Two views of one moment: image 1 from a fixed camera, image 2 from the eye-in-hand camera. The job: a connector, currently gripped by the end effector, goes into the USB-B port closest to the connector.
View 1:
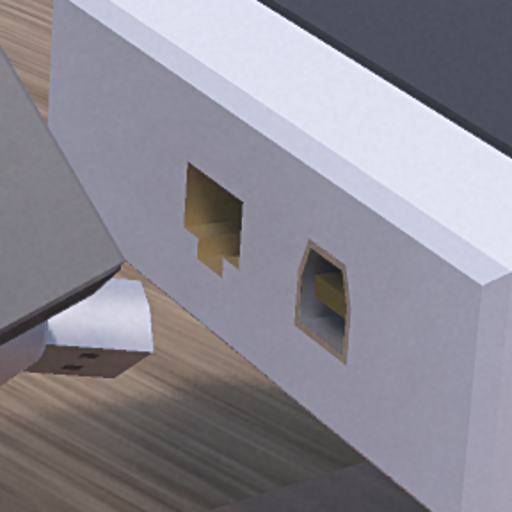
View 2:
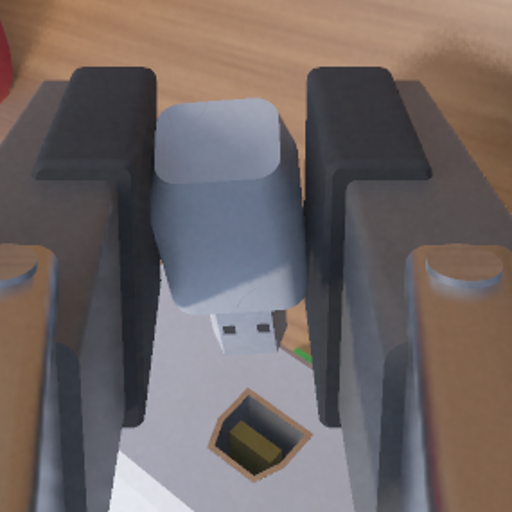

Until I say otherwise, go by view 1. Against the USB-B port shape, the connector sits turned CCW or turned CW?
CCW
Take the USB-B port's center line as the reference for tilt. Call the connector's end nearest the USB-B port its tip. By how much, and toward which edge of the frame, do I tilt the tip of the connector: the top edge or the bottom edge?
11° toward the top edge
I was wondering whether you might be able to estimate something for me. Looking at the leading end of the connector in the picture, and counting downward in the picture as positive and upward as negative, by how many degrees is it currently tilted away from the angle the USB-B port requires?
+11°
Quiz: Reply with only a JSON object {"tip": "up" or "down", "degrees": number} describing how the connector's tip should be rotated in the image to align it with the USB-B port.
{"tip": "up", "degrees": 11}
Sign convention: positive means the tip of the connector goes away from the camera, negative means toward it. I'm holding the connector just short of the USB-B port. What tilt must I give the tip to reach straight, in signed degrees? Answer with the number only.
-3
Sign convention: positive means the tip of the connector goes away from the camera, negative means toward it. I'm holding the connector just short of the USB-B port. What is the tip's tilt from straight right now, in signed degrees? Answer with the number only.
3
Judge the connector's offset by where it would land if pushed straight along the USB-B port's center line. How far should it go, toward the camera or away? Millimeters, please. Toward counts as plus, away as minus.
-0.7 mm
